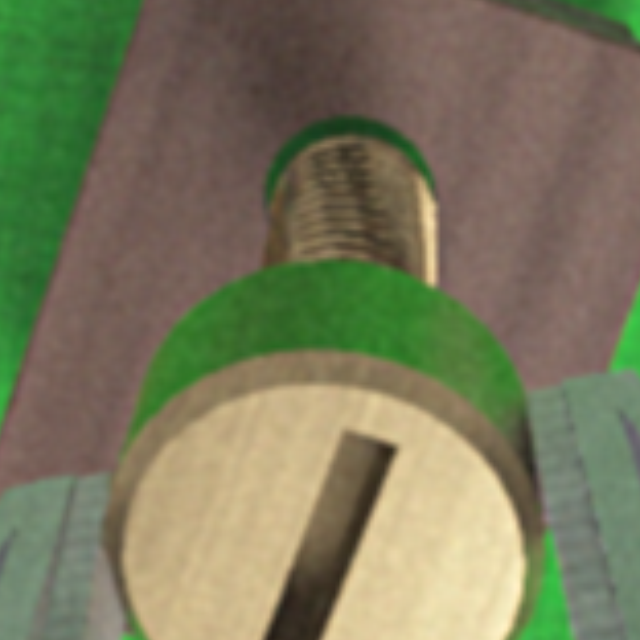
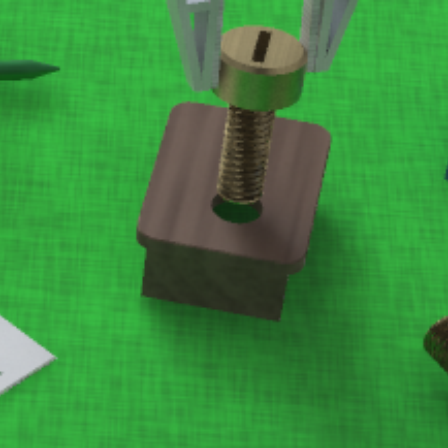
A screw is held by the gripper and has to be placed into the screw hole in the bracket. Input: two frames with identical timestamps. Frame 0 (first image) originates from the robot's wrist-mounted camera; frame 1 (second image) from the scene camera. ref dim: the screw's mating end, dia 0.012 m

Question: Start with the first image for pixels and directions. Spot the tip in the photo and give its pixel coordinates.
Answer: (353, 207)
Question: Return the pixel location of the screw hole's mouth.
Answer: (349, 199)
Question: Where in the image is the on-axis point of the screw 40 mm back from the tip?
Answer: (323, 548)
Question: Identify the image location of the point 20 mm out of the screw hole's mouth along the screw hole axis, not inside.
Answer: (347, 297)
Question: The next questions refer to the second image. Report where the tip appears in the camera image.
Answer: (239, 192)
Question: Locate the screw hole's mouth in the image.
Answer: (237, 206)
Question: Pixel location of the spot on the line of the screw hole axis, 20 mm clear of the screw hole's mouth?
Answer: (246, 143)
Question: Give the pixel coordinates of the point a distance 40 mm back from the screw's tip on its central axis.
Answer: (261, 51)
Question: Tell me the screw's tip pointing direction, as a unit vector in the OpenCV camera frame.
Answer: [-0.07, 0.74, 0.67]
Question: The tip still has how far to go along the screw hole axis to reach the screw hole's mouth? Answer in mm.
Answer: 6 mm
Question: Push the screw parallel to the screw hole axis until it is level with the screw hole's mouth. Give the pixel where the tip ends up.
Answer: (236, 209)
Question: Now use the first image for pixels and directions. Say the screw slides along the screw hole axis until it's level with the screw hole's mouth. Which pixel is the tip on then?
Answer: (353, 183)
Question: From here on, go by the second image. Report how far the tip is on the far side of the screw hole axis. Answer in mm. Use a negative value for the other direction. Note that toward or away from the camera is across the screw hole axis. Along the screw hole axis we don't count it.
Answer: -1
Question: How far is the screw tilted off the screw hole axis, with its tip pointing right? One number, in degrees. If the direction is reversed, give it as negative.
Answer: 0
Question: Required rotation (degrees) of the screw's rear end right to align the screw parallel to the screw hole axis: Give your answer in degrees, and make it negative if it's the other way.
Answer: 0
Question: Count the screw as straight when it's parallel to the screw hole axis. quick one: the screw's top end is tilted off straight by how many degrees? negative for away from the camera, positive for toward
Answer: -7°
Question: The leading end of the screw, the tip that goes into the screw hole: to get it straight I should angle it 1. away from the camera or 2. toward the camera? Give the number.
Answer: 1
